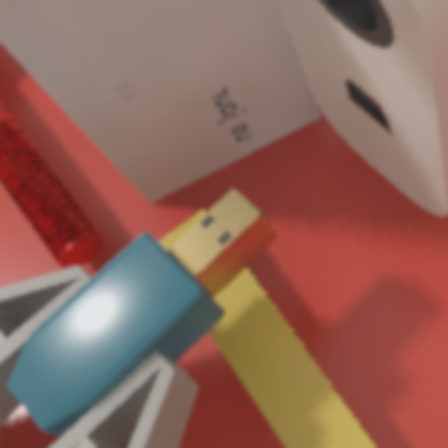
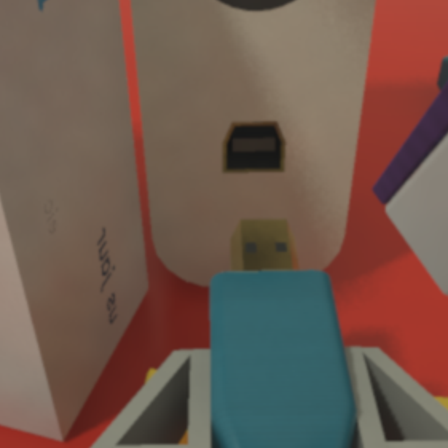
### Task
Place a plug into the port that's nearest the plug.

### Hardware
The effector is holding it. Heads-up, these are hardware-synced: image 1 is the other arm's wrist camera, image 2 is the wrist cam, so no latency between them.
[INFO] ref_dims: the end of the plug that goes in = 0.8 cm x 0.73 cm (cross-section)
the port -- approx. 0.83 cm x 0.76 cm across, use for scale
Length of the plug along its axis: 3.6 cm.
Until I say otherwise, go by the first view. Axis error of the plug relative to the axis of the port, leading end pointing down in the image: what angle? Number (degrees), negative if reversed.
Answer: 0

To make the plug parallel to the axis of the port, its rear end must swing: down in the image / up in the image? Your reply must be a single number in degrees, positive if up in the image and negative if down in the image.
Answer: 0

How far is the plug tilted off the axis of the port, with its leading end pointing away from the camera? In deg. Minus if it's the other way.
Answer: 0

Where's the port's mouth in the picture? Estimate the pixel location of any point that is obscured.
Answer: (367, 104)

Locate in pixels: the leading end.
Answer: (254, 209)

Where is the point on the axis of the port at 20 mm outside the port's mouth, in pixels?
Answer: (267, 198)

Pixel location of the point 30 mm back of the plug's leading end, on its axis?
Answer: (78, 374)

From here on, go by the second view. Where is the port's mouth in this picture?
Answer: (253, 147)

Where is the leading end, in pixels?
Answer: (262, 241)

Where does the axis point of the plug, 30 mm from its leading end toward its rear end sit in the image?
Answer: (281, 441)

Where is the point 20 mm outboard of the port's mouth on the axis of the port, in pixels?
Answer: (261, 229)

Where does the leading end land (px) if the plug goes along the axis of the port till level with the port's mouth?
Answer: (253, 147)

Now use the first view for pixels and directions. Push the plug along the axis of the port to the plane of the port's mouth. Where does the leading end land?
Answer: (367, 103)

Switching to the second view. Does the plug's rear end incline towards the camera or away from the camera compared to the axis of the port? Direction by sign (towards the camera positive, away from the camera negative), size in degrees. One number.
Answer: 0

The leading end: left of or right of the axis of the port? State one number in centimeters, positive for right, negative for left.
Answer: 0.0
